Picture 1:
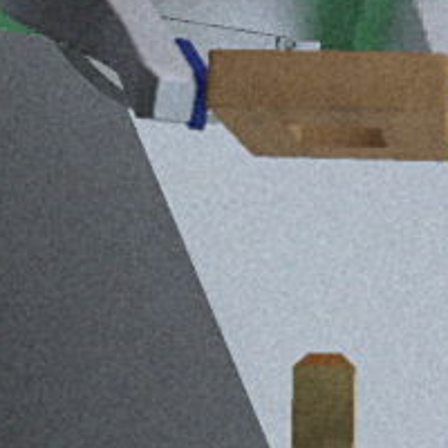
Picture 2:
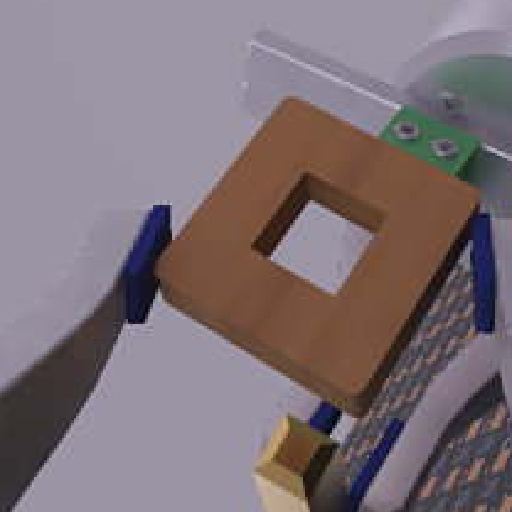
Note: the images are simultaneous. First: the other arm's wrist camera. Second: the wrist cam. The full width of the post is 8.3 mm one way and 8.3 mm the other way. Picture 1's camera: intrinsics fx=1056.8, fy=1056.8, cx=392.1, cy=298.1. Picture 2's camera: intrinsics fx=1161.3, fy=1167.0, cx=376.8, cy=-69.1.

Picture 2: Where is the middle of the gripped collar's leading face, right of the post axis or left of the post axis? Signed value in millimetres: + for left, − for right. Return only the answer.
-7.8
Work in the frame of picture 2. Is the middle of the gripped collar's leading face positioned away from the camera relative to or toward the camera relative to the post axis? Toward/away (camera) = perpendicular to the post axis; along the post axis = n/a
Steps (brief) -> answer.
Picture 2: leading end at (323, 259), post at (295, 452)
Picture 1: leading end at (339, 137), post at (326, 353)
Let g be the gap along the axis, d the offset away from picture 2's camera, and s the offset to the right in picture 2
s ≈ 7.8 mm
In picture 2 it looks 19.1 mm out along the axis: 0.3 g + 0.95 d - 0.08 s = 19.1
In picture 1 it looks 27.2 mm out along the axis: 1.0 g + 0.04 d + 0.03 s = 27.2
Solving: g = 26.5 mm, d = 12.4 mm
Answer: away
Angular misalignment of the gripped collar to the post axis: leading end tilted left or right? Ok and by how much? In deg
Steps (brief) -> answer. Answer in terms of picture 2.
Leading end at (323, 259)
10 mm back along its center line: (317, 216)
If it were straight, that would be at (318, 219)
The difference has a component of 0.4 px left
At about 8.94 px/mm, that's 0.4 / 8.94 = 0.0 mm
Its tail end leans asin(0.0 / 10) = 0° that way
Answer: 0 degrees
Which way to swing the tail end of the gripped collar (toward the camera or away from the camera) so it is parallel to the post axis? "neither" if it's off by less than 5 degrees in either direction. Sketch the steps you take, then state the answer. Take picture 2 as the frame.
If it were straight, the gripped collar would be seen about 25° from end-on
It's seen about 27° from end-on
Its tail end leans 27 - 25 = 2° away from the camera, so its leading end points toward the camera
Answer: neither
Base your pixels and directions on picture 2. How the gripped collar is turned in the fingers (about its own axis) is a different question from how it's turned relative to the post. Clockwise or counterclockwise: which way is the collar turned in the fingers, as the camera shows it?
clockwise
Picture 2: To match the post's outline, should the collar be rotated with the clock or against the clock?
against
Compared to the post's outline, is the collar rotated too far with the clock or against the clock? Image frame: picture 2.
with
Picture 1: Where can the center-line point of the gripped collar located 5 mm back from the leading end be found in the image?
(340, 98)
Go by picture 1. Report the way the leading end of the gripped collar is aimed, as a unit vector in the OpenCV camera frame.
[-0.04, 1.00, -0.07]
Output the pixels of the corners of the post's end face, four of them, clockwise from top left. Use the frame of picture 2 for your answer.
(289, 427), (319, 444), (301, 477), (271, 460)
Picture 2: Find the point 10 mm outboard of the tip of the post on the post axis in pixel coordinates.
(288, 426)
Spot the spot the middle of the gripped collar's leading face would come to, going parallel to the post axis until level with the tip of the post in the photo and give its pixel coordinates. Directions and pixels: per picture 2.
(335, 345)
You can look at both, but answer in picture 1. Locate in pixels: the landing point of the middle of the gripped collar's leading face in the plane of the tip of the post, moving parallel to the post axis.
(335, 348)
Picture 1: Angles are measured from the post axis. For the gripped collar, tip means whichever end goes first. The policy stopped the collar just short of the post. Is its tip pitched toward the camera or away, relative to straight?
Its tip is pitched away from the camera.
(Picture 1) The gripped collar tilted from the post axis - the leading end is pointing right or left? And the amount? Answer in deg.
left, 1 degree
